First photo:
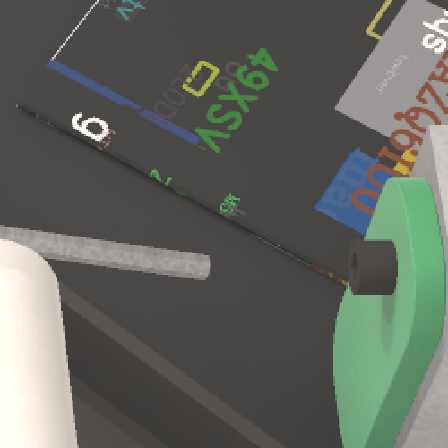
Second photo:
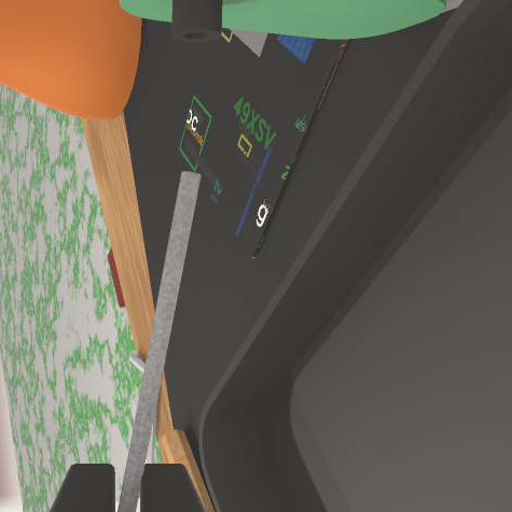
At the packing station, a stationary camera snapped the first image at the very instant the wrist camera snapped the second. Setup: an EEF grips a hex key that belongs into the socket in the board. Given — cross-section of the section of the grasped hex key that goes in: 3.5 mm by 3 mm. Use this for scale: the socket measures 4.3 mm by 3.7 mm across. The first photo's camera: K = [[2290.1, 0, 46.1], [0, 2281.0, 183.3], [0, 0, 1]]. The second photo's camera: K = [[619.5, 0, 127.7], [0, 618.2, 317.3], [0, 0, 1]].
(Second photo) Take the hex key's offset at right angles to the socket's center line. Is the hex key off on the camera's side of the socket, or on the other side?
the camera's side

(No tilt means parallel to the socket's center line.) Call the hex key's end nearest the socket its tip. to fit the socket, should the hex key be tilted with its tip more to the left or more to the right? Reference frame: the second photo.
left
